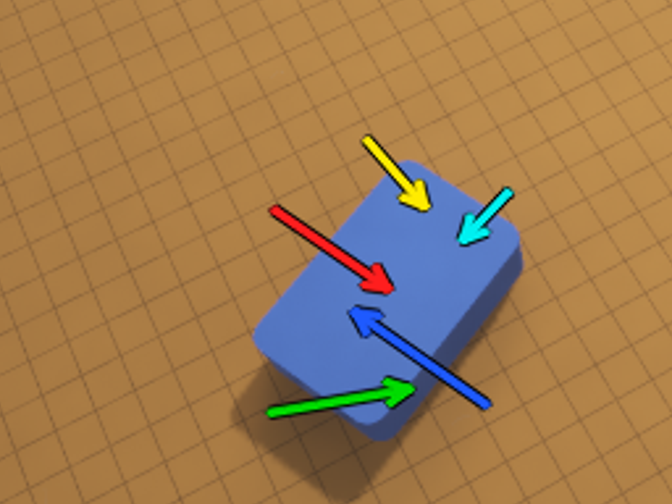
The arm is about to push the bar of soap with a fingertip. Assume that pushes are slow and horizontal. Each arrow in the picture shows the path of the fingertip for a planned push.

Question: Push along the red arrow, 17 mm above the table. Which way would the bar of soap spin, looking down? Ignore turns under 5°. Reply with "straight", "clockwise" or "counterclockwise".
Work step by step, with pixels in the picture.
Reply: The push goes from [274, 210] to [387, 288].
In the picture, it goes mostly right.
The center of mass is at [394, 298]. Projected to the push's height, it's at [392, 293].
The push's line passes through the center of mass.
Pushing right, through the center of mass, slides it with almost no turn.
Answer: straight
